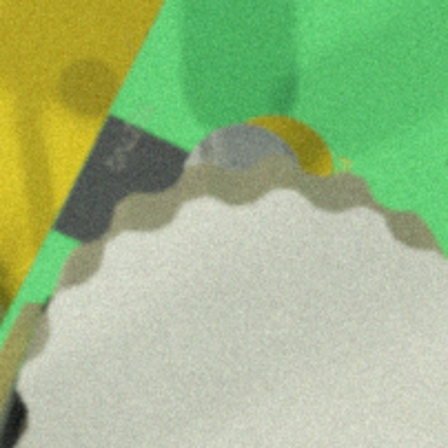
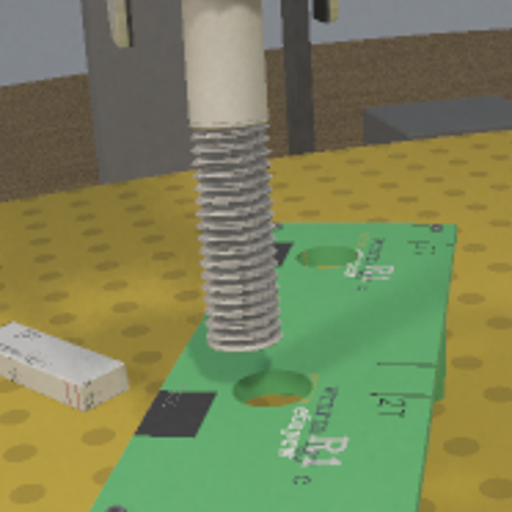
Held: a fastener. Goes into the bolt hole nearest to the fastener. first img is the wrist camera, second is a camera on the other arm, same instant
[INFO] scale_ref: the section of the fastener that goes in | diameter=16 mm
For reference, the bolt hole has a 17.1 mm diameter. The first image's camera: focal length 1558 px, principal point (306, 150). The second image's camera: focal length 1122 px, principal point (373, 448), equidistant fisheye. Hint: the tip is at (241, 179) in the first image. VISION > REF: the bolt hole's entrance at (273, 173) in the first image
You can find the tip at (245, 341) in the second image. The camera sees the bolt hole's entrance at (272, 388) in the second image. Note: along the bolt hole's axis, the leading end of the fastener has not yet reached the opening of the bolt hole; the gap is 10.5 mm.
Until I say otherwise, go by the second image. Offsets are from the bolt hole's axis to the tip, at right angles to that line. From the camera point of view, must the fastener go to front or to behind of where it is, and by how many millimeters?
To front, 1.6 mm
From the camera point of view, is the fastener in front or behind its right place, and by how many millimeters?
Behind, 1.6 mm
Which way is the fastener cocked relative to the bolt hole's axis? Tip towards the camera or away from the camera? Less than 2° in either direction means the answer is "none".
towards
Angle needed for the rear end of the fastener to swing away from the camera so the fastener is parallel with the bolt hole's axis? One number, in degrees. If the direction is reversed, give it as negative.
-6
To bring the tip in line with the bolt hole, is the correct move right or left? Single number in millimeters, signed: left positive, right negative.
-4.9
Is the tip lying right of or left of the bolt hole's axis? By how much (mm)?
4.9 mm left
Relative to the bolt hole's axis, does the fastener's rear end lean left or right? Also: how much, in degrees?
0°
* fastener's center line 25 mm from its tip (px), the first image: (246, 225)
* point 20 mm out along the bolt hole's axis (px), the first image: (275, 222)
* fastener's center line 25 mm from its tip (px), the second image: (236, 223)
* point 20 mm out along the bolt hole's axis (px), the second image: (265, 300)
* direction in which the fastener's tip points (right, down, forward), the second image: [0.04, 0.91, 0.41]
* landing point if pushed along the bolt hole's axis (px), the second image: (249, 386)
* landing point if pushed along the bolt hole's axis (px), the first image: (242, 155)
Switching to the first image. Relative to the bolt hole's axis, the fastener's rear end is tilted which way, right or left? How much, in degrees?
2° right
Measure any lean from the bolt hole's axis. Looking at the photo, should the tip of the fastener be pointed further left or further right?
It should be pointed further right.
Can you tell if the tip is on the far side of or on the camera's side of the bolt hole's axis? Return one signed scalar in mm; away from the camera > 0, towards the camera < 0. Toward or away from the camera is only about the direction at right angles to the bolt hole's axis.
-2.6
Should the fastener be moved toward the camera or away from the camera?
away from the camera
